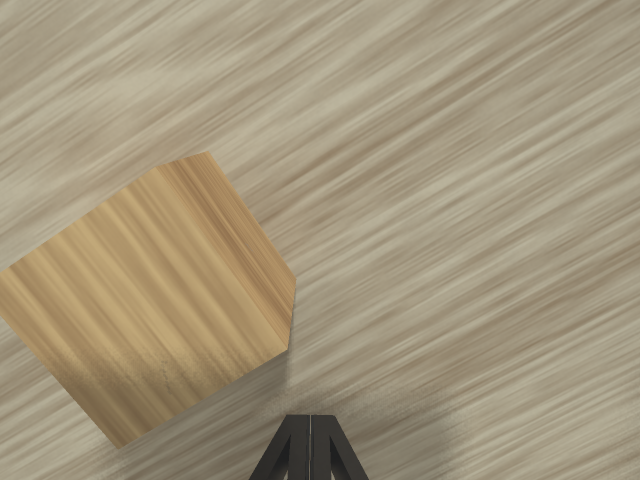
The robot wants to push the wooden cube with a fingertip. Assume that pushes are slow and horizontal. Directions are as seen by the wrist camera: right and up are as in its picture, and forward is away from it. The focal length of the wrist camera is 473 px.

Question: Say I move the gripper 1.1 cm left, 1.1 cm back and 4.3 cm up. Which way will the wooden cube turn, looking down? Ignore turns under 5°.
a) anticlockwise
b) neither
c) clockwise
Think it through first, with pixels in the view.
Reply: The push goes from [310, 428] to [249, 217].
In the view, it goes mostly up.
The center of mass is at [168, 282]. Projected to the push's height, it's at [185, 263].
The push's line passes right of the center of mass.
Pushing up, right of the center of mass, turns it counterclockwise.
Answer: a

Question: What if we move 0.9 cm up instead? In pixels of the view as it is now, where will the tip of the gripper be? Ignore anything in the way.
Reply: [310, 385]

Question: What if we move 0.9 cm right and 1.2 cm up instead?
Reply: [355, 368]

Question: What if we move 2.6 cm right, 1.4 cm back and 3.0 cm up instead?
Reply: [456, 292]
